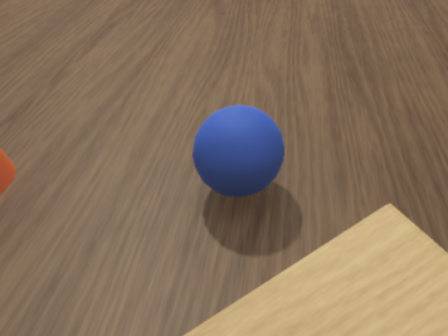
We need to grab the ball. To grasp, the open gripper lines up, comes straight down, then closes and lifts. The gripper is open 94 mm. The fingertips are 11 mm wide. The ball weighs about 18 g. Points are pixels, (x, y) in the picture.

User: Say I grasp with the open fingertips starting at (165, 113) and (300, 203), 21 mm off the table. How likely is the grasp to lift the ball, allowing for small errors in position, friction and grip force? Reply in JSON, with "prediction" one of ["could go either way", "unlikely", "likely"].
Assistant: {"prediction": "likely"}
